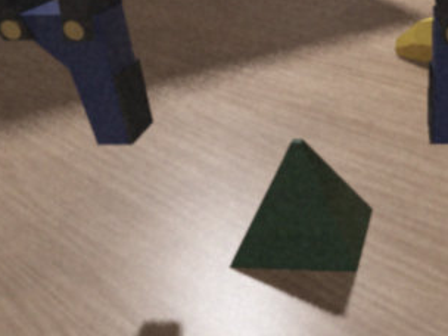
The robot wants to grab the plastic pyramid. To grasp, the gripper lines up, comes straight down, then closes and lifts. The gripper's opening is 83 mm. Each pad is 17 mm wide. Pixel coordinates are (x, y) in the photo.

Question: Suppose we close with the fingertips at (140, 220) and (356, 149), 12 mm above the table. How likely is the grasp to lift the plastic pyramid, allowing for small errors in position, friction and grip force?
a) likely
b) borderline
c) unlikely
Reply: c
